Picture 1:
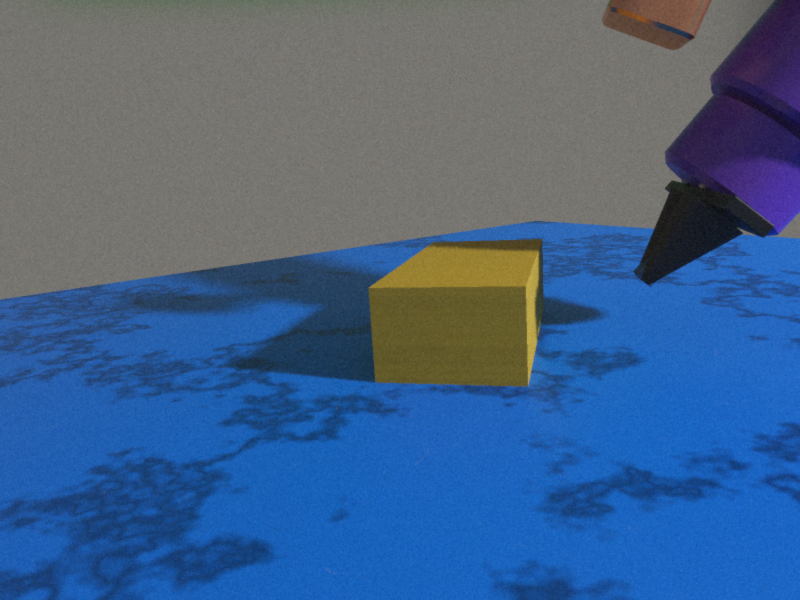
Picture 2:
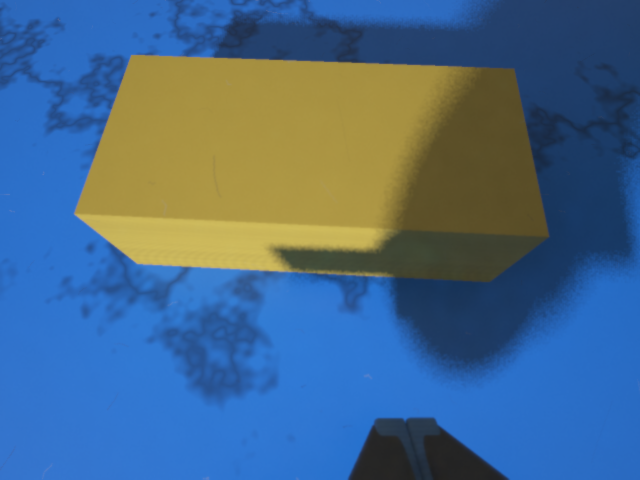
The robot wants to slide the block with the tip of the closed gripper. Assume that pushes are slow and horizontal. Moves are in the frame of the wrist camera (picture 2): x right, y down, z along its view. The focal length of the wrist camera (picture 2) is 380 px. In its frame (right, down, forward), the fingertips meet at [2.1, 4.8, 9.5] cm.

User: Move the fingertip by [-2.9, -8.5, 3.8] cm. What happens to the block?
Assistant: It slides along with almost no turn.

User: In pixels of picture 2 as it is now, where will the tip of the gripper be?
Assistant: [297, 132]
